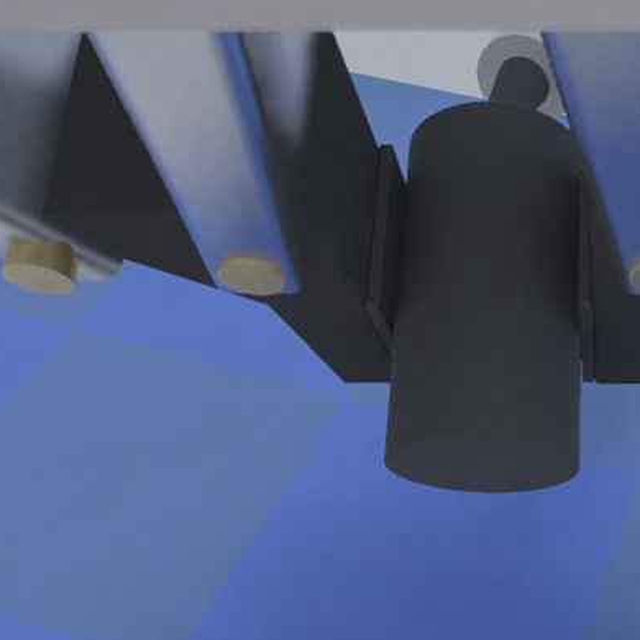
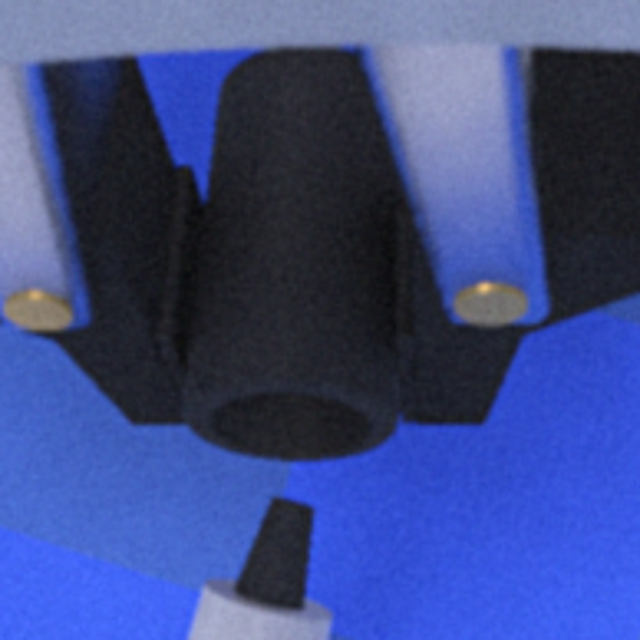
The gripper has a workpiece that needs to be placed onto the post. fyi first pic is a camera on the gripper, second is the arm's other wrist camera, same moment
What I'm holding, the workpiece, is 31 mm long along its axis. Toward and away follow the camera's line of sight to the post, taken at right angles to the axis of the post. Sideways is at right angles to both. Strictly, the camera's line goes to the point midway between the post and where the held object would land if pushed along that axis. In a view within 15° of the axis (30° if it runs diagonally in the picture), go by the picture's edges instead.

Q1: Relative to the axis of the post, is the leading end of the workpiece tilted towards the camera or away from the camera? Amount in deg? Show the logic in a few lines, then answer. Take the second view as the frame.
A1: If it were straight, the workpiece would be seen about 88° from end-on
It's seen about 112° from end-on
Its rear end leans 112 - 88 = 24° away from the camera, so its leading end points towards the camera
Answer: 24° towards

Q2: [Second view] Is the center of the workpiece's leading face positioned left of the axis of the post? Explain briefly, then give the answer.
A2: Leading end at (290, 426), post at (293, 502)
Gap along the axis ≈ 5.6 mm
Pushed straight on, it lands at (272, 496)
Its miss has a component of 22.4 px left
Scale that way ≈ 12.97 px/mm
Offset = 22.4 / 12.97 = 1.7 mm
Answer: yes

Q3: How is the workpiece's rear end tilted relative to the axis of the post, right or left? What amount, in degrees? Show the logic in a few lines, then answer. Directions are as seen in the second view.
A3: Leading end at (290, 426)
30 mm back along its center line: (309, 114)
If it were straight, that would be at (392, 59)
The difference has a component of 70.1 px left
At about 11.91 px/mm, that's 70.1 / 11.91 = 5.9 mm
Its rear end leans asin(5.9 / 30) = 11° that way, so its leading end points right
Answer: 11° left

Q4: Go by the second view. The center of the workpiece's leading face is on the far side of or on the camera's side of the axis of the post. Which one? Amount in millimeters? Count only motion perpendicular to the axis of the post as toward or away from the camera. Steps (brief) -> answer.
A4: The second view: leading end at (290, 426), post at (293, 502)
The first view: leading end at (497, 155), post at (499, 121)
Let g be the gap along the axis, d the offset away from the second view's camera, and s the offset to the right in the second view
s ≈ -1.7 mm
In the second view it looks 5.6 mm out along the axis: 0.99 g + 0.1 d = 5.6
In the first view it looks 1.5 mm across the axis (right is positive): 0.63 d - 0.78 s = 1.5
Solving: g = 5.6 mm, d = 0.3 mm
Answer: 0.3 mm to the far side
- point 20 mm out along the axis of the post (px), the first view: (422, 241)
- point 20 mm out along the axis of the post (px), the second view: (361, 251)
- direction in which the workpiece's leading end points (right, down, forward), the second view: [-0.01, 0.95, -0.32]
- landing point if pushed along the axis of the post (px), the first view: (515, 125)

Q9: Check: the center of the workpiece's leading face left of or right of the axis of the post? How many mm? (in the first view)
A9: 1.6 mm right

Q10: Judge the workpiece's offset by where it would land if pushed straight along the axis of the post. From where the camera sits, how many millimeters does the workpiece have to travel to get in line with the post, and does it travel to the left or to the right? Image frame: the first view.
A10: 1.6 mm, to the left
